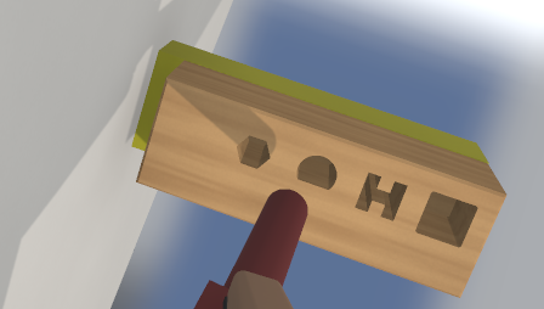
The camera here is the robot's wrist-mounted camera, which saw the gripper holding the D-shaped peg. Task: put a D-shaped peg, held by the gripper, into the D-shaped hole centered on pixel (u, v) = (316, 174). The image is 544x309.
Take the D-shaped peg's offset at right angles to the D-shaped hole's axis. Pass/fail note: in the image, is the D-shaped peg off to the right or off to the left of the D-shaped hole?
Off to the left
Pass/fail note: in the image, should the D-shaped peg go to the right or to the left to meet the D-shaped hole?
To the right
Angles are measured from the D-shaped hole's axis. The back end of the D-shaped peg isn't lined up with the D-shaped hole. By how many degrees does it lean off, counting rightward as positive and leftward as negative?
-6°
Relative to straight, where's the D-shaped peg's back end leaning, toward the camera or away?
It's leaning away from the camera.
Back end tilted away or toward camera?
away
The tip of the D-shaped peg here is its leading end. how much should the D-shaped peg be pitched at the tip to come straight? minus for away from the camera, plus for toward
-2°
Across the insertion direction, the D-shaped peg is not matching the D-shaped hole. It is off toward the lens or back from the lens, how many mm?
Back from the lens, 3 mm.
